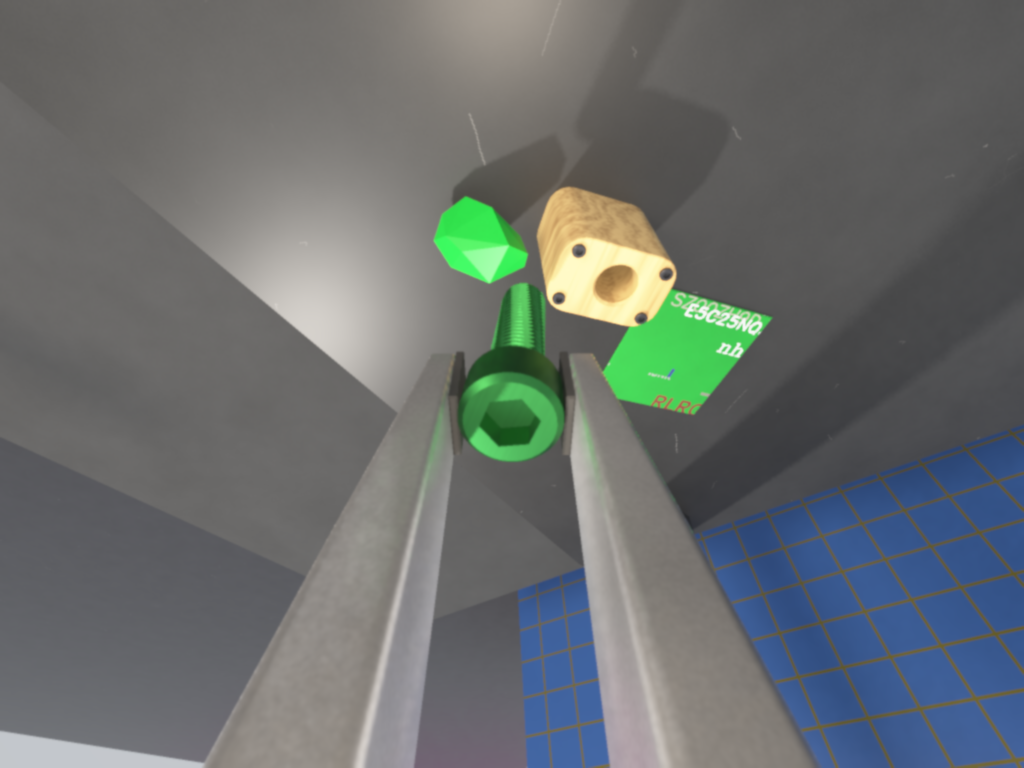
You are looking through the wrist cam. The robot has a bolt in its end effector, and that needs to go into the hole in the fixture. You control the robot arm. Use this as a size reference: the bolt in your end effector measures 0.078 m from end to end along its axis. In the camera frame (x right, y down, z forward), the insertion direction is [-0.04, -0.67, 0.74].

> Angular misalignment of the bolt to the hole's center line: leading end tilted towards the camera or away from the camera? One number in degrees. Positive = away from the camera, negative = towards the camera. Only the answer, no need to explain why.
+14
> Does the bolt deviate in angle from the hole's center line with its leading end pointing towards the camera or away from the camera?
Away
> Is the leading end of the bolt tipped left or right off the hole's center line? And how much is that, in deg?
Right, 2°
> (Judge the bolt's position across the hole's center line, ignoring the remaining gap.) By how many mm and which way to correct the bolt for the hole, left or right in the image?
35.2 mm right
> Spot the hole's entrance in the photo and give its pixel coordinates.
(617, 285)
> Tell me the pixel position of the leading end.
(523, 302)
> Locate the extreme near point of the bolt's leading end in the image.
(518, 284)
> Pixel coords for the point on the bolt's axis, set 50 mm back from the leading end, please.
(516, 366)
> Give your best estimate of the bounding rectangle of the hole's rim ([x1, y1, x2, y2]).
[595, 266, 639, 304]
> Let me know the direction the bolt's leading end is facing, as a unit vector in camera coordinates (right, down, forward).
[0.06, -0.50, 0.87]
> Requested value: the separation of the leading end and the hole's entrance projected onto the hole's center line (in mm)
9.4 mm
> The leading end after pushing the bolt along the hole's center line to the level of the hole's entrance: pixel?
(522, 289)
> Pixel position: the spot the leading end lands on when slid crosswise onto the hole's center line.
(622, 299)
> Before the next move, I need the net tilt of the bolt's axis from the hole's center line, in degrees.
14°
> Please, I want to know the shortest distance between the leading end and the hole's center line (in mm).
36.6 mm
